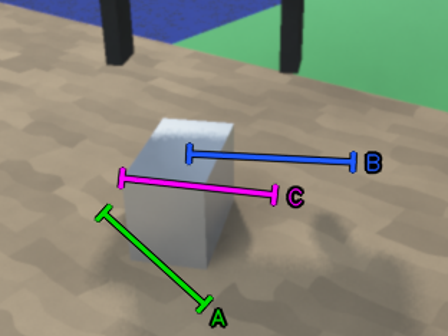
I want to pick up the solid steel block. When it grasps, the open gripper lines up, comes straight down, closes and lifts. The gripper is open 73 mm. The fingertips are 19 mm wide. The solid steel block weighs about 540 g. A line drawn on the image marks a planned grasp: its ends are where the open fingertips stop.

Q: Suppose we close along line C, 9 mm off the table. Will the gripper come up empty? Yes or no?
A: No
